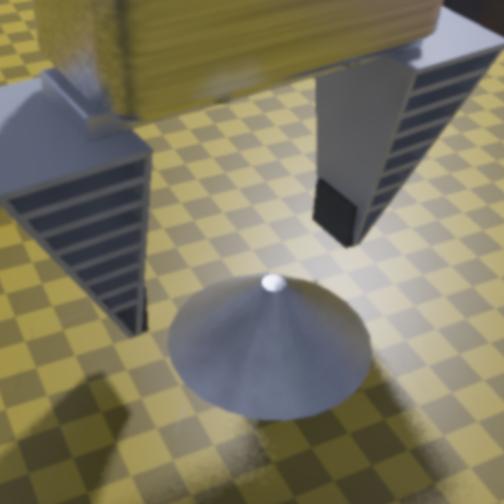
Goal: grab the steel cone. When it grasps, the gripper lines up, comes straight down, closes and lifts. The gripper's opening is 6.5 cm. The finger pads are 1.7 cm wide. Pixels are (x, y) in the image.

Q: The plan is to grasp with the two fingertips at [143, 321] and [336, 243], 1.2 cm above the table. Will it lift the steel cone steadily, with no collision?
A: No
